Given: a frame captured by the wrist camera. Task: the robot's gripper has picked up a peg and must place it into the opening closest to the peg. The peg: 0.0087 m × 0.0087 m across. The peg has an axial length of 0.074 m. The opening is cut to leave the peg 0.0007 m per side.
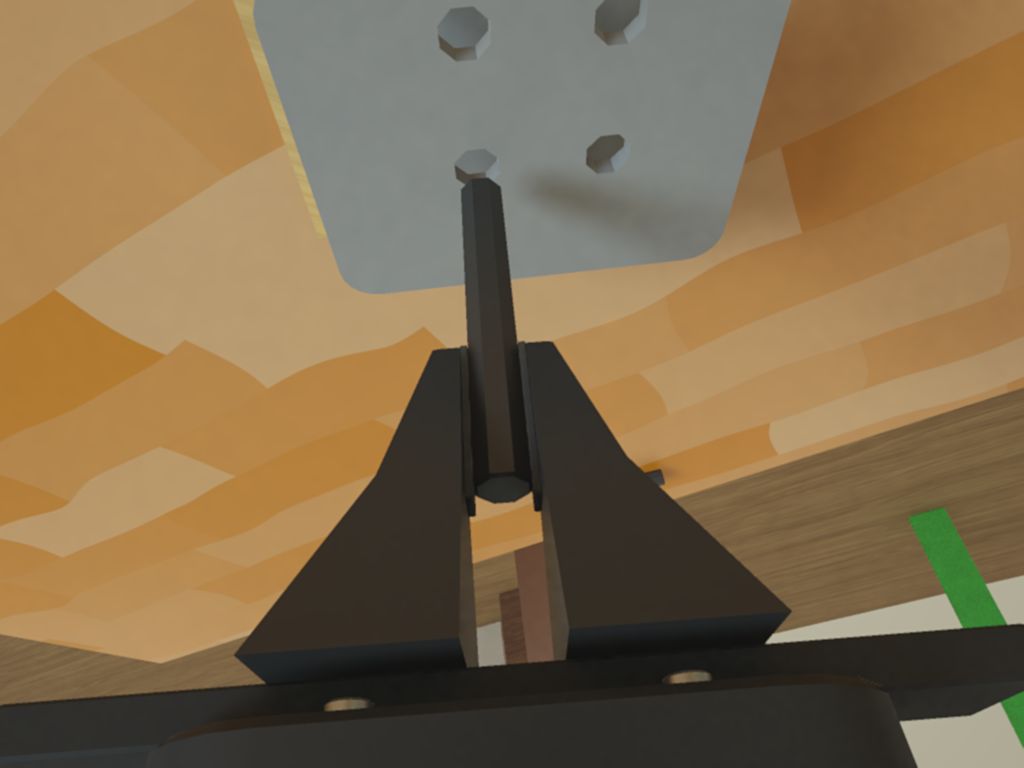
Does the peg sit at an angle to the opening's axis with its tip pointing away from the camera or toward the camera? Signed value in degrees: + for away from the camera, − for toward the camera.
3

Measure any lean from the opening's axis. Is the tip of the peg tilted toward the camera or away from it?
away

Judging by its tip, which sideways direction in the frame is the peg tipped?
Right

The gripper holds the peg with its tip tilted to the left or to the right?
The tip is tilted to the right.

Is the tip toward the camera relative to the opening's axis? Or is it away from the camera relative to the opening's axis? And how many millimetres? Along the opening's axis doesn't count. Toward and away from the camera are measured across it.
toward, 0.7 mm

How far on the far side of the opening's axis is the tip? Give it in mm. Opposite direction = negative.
-0.7
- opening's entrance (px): (477, 168)
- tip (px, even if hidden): (481, 193)
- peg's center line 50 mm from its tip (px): (494, 367)
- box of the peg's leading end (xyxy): [463, 178, 498, 208]
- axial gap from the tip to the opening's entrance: 9.9 mm
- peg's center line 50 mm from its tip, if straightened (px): (507, 376)
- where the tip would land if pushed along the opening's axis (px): (477, 166)
